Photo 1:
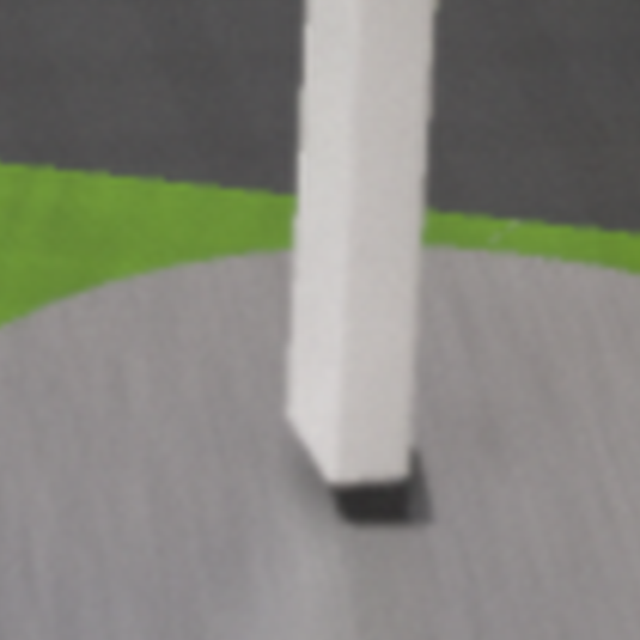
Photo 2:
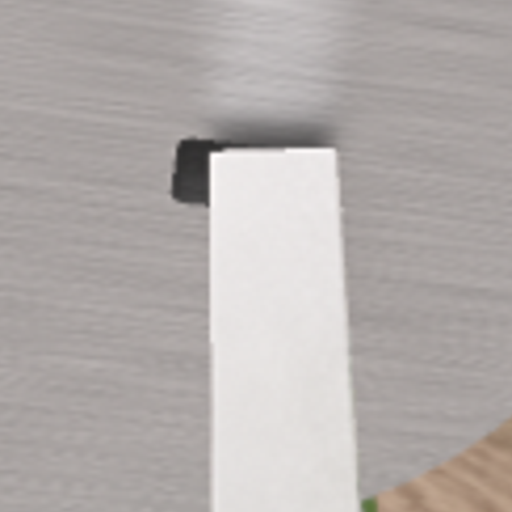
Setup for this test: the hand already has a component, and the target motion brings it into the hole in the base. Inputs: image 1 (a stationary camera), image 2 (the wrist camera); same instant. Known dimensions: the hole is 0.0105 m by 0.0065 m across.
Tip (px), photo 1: (347, 448)
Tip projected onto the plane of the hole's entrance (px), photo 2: (273, 163)
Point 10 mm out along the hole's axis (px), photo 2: (241, 269)
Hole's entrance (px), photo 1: (378, 482)
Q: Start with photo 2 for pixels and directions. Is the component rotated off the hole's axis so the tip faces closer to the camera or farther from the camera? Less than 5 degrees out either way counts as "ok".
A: ok
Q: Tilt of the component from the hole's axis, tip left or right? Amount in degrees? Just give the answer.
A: 1 degree left
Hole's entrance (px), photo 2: (241, 177)
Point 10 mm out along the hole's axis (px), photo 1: (385, 350)
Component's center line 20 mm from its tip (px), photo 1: (361, 178)
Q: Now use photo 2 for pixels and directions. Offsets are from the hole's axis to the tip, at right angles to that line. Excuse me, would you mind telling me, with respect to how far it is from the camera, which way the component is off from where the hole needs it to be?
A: Too near the camera
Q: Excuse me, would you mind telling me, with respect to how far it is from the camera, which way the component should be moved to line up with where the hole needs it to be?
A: Farther from the camera
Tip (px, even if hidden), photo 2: (274, 174)
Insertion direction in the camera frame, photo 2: [-0.02, -0.80, 0.60]
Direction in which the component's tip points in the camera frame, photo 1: [0.00, 0.96, 0.29]
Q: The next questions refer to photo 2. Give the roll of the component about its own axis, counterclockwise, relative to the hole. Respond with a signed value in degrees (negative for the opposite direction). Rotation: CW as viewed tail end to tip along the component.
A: 10
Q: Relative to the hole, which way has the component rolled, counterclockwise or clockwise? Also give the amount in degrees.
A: 10 degrees counterclockwise
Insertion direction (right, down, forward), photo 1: [0.00, 0.95, 0.31]
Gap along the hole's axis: 1.3 mm
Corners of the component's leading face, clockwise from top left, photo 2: (215, 152), (330, 148), (331, 195), (218, 199)
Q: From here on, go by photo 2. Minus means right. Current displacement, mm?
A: -2.5 mm
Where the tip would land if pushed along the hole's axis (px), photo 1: (346, 464)
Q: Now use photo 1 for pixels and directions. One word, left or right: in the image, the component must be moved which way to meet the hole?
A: right
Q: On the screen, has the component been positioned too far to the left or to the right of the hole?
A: It has been positioned too far to the left.
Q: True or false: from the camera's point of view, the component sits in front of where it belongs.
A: False
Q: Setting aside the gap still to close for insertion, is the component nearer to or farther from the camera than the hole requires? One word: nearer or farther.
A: farther
